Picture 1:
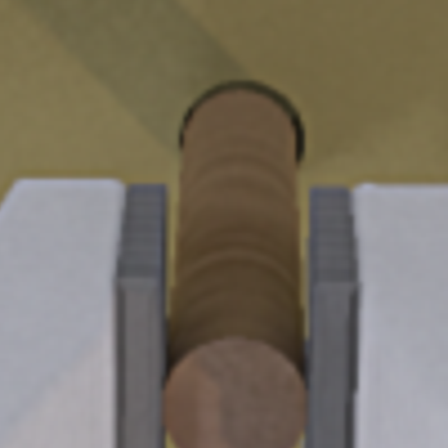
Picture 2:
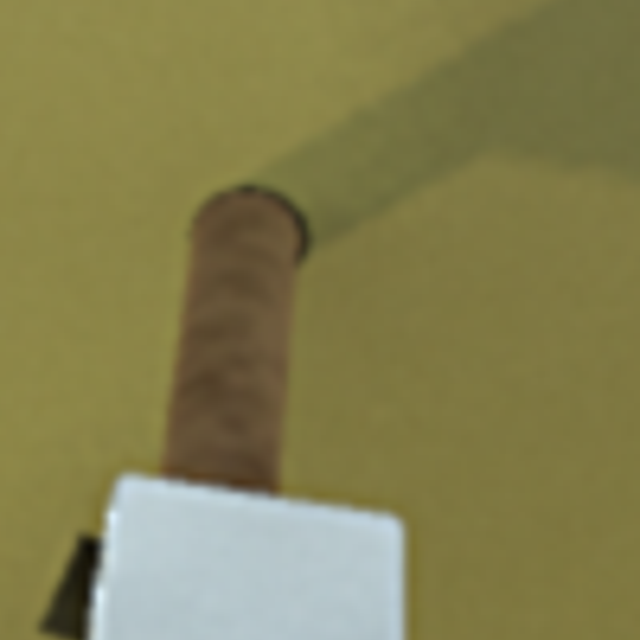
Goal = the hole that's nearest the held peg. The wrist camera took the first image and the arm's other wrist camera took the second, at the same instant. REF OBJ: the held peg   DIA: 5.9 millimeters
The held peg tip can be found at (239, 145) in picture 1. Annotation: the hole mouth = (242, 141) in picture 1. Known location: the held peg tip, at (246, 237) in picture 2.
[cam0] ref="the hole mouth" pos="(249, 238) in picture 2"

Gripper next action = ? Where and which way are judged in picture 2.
It's lined up and straight, so slide it straight in.
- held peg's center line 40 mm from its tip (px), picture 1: (235, 388)
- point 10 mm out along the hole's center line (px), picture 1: (240, 192)
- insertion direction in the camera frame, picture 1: [-0.02, -0.30, 0.95]
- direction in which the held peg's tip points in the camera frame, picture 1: [-0.03, -0.29, 0.96]
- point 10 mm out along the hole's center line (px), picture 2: (237, 340)
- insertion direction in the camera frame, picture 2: [0.01, -0.38, 0.92]
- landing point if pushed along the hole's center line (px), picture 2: (246, 235)
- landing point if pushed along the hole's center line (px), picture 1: (239, 144)
